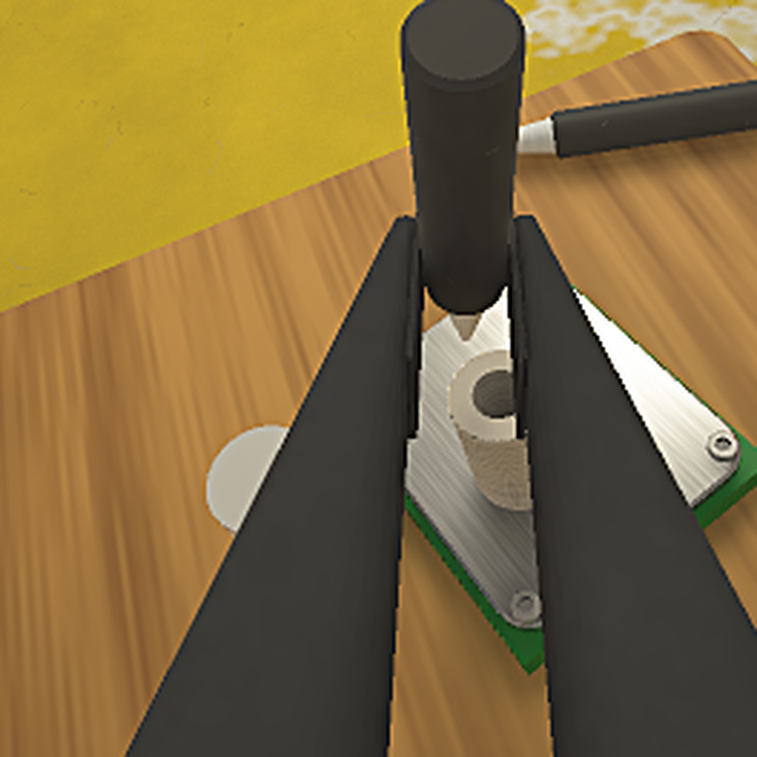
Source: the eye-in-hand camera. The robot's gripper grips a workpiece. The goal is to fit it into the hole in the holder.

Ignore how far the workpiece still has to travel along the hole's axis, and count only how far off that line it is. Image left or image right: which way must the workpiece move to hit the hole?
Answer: Image right
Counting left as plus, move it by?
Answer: -3.2 mm
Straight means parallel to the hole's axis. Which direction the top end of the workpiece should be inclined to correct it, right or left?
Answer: It should be inclined to the left.
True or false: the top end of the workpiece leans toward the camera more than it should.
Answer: True
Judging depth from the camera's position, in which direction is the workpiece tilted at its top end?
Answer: Toward the camera's position
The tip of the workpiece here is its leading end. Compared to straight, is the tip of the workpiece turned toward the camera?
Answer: No
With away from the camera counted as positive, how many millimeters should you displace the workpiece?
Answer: -7.8 mm
